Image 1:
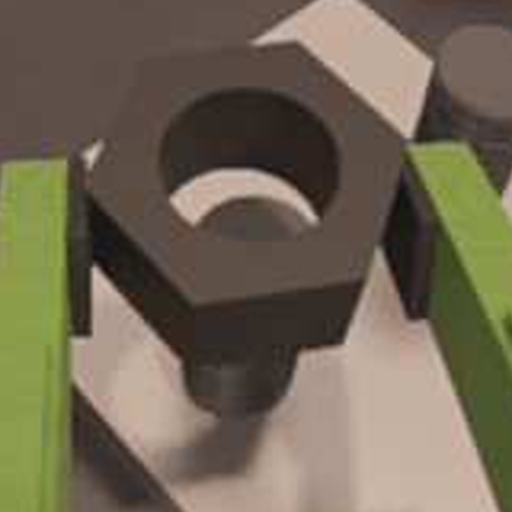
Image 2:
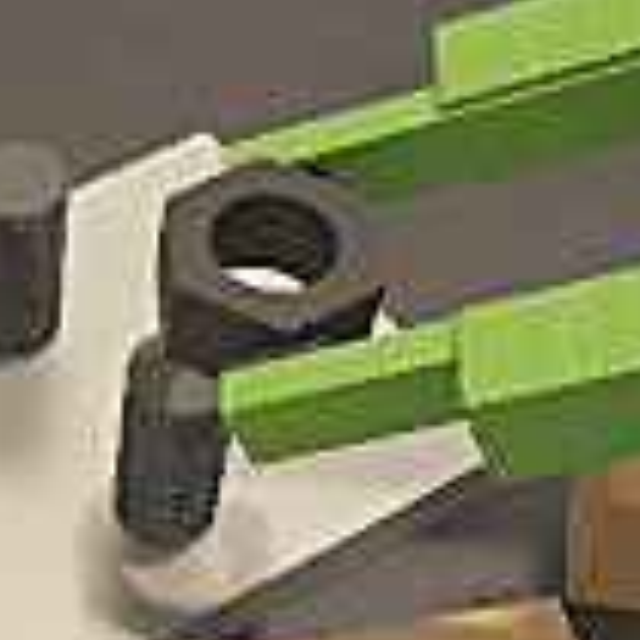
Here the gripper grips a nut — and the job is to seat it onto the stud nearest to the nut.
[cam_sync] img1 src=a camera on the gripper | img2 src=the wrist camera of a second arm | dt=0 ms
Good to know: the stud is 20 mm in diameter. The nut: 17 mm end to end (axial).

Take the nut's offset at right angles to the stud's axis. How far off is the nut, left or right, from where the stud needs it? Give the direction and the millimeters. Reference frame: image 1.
2.4 mm left

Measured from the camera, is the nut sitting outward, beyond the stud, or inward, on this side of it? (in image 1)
Inward

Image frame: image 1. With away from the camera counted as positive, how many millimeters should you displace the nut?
10.8 mm

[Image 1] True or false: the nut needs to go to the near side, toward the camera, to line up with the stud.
False
